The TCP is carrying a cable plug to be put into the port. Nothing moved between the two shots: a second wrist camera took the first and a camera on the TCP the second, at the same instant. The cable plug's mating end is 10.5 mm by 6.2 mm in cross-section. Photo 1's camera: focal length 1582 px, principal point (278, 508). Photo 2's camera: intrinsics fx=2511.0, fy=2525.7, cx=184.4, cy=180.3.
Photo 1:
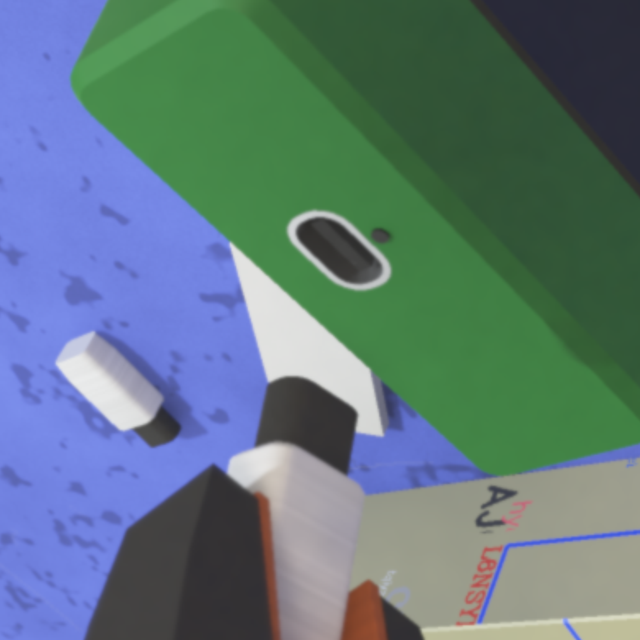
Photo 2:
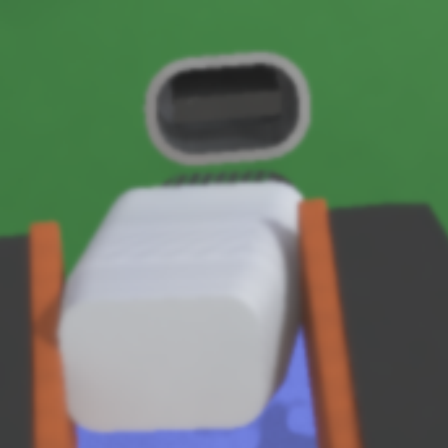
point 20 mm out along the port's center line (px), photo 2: (239, 169)
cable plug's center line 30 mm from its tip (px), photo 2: (167, 351)
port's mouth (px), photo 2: (227, 108)
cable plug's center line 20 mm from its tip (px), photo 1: (278, 578)
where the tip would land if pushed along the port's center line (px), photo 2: (216, 147)
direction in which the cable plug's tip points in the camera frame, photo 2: [0.13, -0.25, 0.96]
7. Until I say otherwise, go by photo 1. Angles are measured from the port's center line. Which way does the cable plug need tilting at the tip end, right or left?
Right
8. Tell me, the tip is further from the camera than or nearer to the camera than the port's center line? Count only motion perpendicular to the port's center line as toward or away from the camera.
nearer
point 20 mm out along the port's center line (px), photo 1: (287, 395)
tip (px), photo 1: (313, 399)
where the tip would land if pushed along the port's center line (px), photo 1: (365, 249)
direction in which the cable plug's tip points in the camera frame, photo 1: [0.18, -0.90, 0.40]
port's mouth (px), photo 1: (339, 251)
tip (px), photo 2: (227, 214)
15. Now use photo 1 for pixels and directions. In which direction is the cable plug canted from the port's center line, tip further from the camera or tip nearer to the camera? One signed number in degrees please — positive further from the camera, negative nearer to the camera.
-5
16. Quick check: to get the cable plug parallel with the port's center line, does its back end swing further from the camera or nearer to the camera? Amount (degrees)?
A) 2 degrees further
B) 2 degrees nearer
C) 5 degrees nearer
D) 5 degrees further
C
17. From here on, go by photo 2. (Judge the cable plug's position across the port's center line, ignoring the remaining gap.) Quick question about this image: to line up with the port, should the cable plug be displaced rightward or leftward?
It should be displaced rightward.
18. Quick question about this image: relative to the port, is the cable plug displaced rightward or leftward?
It's displaced leftward.
